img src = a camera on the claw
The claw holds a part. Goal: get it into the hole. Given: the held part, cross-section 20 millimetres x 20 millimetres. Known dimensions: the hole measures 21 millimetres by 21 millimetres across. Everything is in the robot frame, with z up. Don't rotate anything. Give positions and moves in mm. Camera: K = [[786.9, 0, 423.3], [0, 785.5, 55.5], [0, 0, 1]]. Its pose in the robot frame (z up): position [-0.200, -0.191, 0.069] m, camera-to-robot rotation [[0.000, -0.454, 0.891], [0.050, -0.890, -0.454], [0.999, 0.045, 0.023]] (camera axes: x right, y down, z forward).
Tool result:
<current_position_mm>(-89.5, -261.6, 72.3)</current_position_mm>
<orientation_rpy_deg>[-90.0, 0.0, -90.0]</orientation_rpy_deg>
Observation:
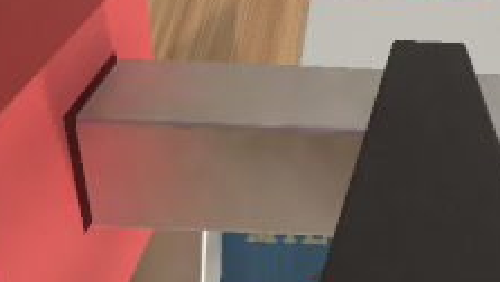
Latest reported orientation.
[-90.0, 0.0, -90.0]
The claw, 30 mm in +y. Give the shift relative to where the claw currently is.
(0.0, 30.0, 0.0)
